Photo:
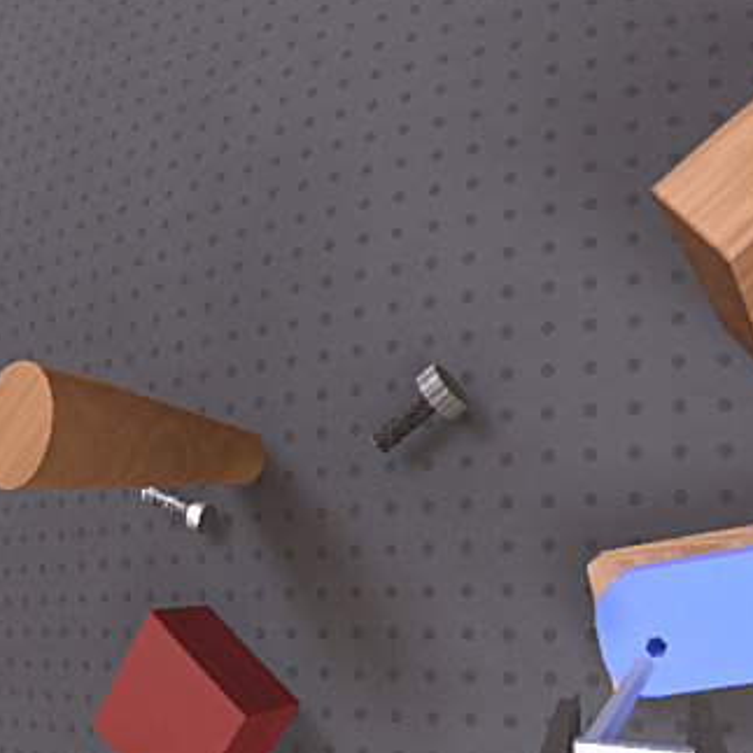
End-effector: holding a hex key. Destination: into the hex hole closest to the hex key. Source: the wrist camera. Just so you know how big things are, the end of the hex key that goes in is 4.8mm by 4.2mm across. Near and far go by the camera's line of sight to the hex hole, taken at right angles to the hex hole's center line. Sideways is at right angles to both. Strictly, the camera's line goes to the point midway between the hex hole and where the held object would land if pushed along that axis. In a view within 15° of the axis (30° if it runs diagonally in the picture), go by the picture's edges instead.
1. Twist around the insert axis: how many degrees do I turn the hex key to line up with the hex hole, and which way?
13°, counterclockwise
